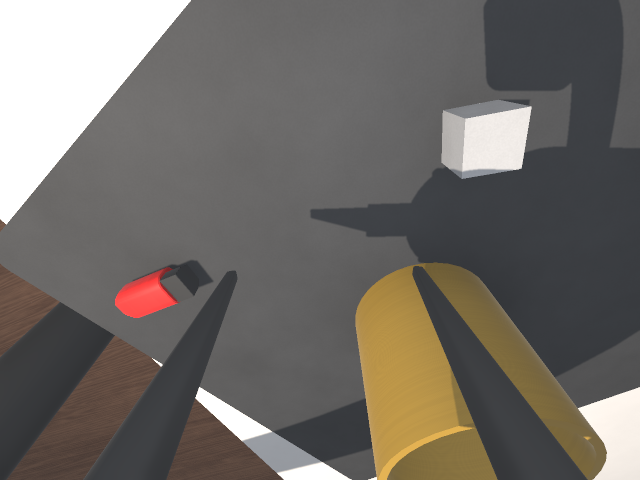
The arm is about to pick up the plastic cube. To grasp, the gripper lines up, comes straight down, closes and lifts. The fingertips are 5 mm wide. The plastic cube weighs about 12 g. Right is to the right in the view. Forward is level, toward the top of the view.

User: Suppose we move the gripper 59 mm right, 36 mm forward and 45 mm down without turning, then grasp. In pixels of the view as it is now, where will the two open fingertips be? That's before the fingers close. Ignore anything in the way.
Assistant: (387, 144) and (536, 139)

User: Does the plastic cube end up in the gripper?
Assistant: Yes

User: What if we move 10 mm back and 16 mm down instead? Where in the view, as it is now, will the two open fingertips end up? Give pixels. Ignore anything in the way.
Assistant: (249, 272) and (398, 268)

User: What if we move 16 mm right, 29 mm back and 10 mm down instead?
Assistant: (288, 313) and (433, 310)

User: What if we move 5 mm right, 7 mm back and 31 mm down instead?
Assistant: (267, 246) and (403, 242)
